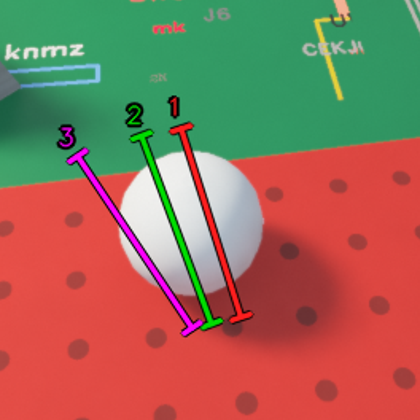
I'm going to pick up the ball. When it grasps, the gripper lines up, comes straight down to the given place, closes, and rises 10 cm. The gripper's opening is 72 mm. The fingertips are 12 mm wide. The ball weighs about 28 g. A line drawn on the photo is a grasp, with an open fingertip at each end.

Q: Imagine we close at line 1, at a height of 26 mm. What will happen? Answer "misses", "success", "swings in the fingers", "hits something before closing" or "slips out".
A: success
